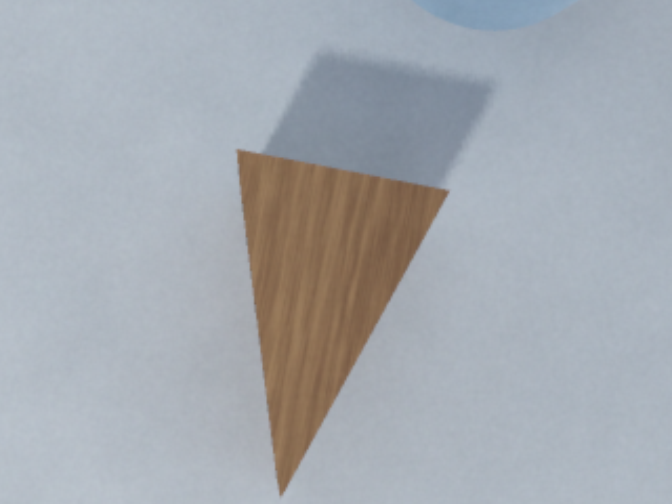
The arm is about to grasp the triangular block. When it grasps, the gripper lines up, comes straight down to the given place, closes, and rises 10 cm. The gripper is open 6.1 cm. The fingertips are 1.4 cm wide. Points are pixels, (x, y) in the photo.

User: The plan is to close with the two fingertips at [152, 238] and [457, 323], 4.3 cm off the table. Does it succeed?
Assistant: No.
